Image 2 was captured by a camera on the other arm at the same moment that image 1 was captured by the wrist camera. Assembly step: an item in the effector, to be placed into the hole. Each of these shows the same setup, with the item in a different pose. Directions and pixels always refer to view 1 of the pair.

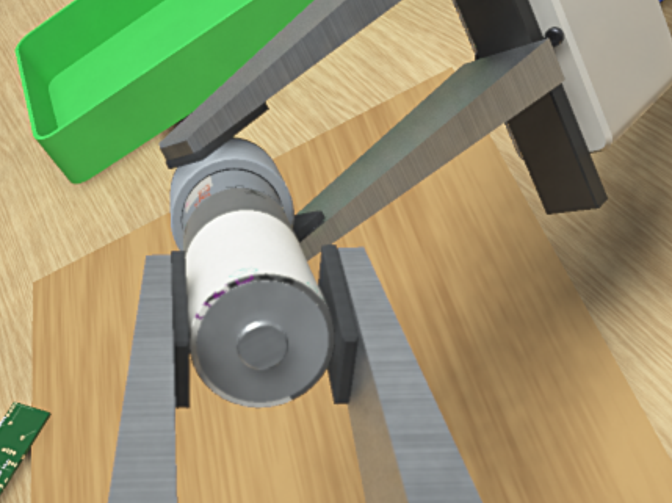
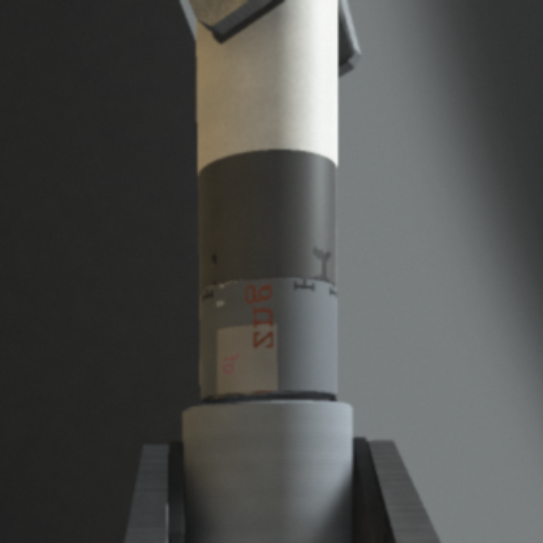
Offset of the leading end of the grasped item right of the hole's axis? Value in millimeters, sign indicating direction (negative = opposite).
-0.1
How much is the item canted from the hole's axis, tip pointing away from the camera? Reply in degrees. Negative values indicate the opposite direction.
0
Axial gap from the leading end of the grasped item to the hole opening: 1.2 mm

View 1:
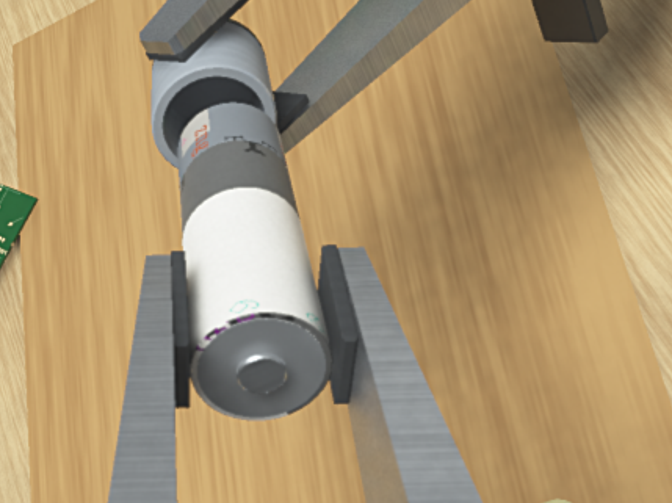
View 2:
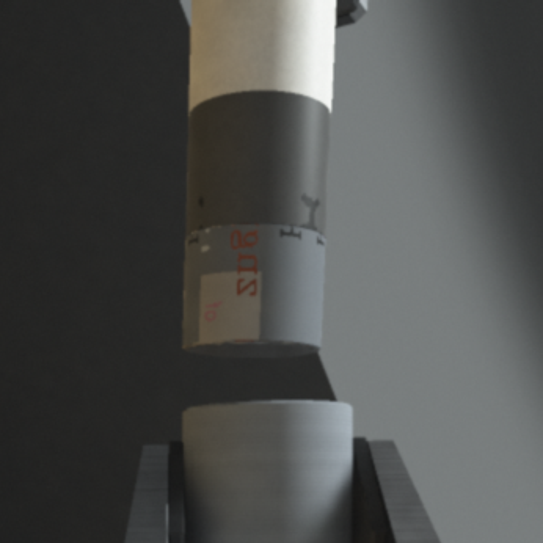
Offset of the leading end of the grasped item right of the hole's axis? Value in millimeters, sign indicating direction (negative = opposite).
2.5
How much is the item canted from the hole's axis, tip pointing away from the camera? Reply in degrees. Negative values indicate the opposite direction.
3
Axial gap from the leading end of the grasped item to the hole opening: 8.6 mm

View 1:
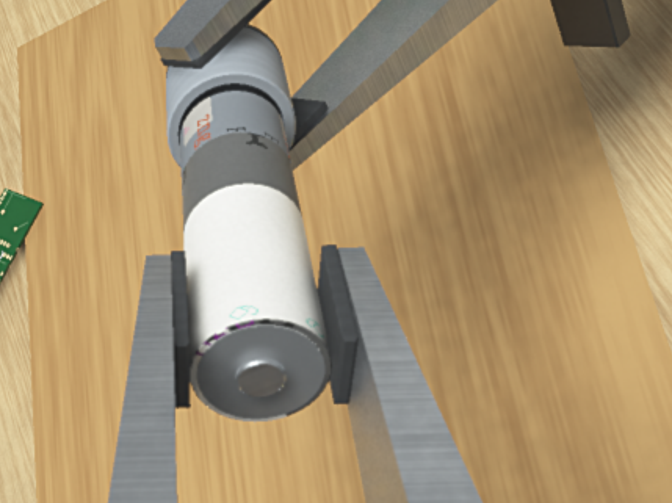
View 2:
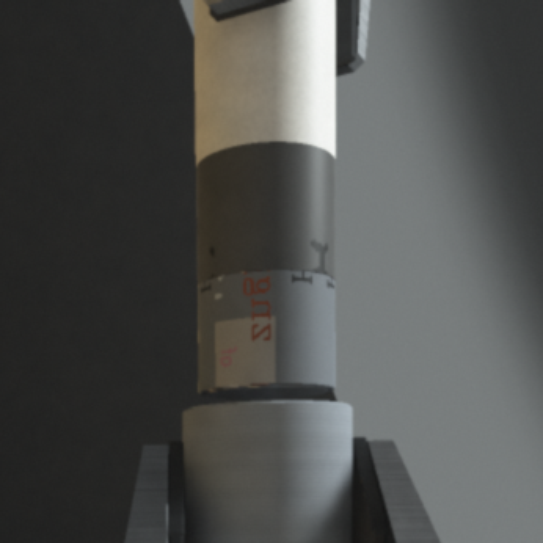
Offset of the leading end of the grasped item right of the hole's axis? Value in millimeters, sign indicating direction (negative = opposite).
0.0
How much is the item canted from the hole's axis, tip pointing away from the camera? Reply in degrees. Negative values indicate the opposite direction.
0
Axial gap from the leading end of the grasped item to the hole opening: 2.3 mm

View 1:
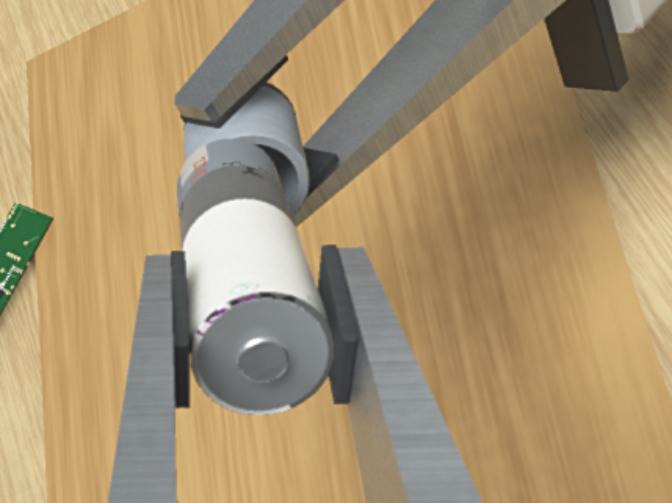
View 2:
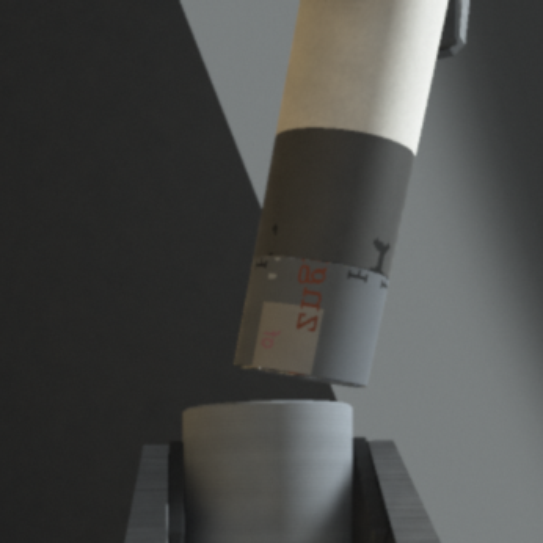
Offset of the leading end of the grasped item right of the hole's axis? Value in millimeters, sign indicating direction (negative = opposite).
-4.2
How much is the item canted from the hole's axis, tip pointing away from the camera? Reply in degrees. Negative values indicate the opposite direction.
12
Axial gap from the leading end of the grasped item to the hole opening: 4.9 mm

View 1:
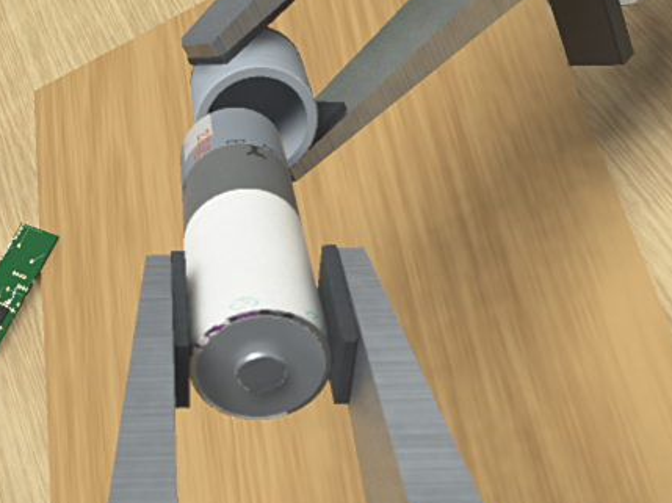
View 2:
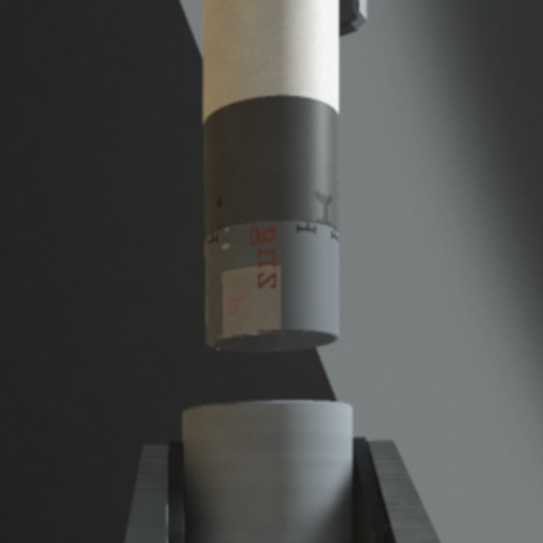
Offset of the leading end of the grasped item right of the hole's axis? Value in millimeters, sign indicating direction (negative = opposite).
-5.8
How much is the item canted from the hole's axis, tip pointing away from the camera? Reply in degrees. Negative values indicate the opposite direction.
0
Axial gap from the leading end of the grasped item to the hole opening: 10.8 mm
